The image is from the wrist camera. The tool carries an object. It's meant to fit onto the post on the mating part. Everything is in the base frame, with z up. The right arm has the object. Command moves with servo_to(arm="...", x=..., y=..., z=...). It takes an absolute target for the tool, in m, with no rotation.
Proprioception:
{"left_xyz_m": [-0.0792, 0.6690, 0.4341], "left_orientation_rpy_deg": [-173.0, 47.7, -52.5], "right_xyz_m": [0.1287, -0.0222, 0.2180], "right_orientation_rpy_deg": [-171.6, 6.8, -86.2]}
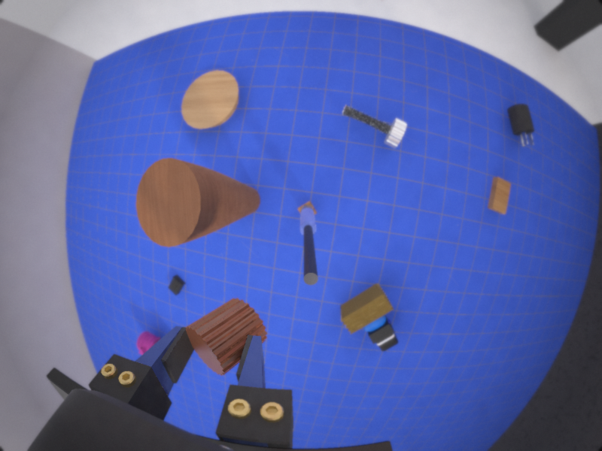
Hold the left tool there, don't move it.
servo_to(arm="left", x=-0.0792, y=0.6690, z=0.4341)
